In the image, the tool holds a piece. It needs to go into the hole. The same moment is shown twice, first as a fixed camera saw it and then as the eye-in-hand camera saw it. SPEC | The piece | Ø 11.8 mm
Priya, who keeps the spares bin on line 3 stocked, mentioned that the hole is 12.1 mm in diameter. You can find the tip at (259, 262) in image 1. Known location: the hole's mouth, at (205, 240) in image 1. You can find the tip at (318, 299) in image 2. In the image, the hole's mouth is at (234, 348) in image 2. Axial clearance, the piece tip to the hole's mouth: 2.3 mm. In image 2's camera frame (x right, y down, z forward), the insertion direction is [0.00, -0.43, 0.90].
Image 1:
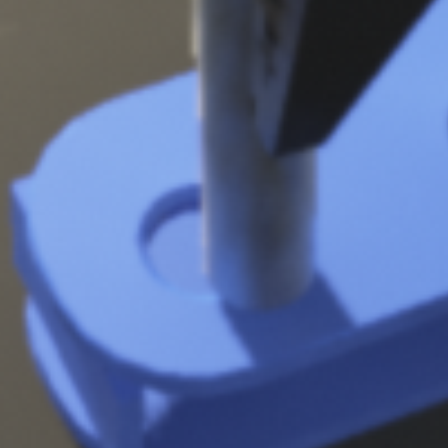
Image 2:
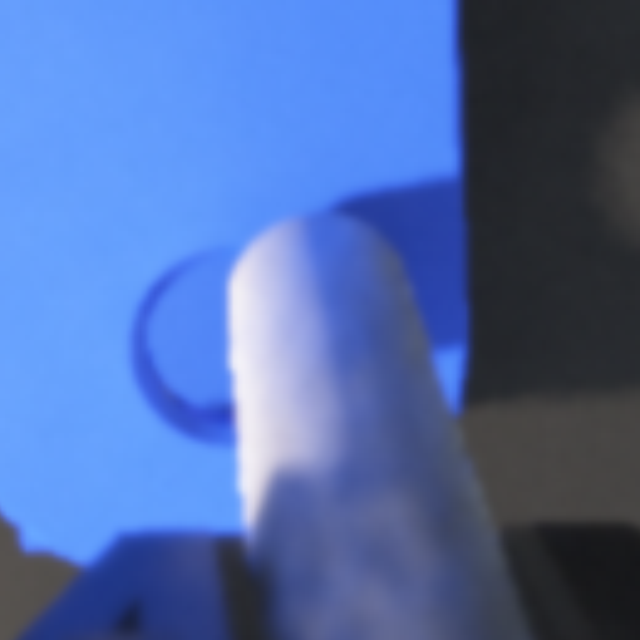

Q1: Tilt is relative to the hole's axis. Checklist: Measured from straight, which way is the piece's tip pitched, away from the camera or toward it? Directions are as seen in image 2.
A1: The tip is pitched 3° toward the camera.
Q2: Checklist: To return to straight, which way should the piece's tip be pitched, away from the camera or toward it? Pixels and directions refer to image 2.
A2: The tip should be pitched 3° away from the camera.
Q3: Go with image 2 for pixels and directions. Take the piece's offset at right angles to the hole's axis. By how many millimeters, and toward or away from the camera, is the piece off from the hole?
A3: 2.8 mm toward the camera.
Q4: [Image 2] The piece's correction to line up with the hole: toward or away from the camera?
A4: Away
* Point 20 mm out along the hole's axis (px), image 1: (213, 136)
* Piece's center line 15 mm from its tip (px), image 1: (258, 185)
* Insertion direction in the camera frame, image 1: [0.00, 0.62, 0.78]
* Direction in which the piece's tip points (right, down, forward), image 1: [0.06, 0.62, 0.78]
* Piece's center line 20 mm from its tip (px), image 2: (343, 418)
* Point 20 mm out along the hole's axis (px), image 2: (248, 452)
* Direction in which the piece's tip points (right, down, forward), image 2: [0.01, -0.48, 0.88]
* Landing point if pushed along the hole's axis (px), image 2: (316, 290)
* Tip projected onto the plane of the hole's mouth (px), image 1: (258, 273)
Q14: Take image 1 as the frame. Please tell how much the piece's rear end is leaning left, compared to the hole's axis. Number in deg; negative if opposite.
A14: 3
